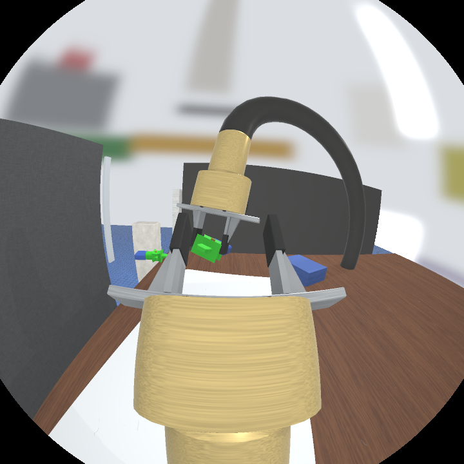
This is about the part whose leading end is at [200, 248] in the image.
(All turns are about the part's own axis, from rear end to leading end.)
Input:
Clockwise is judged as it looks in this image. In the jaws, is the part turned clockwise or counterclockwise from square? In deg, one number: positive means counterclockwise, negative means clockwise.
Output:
-11
